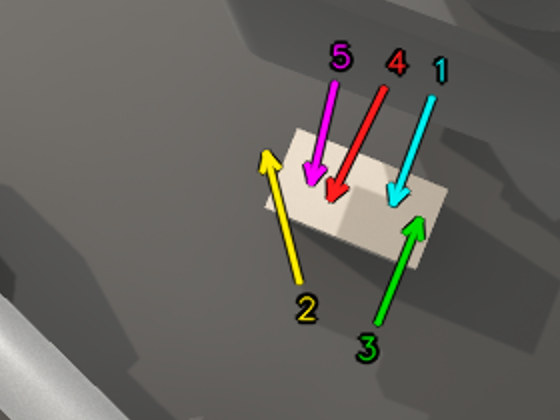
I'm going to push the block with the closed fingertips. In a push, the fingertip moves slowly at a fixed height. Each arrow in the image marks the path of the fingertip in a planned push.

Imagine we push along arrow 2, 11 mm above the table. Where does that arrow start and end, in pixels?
From (299, 281) to (266, 153)

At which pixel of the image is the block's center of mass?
(355, 202)

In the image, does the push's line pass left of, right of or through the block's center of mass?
Left of it

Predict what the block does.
It slides, and turns clockwise by about 40° (seen from above).
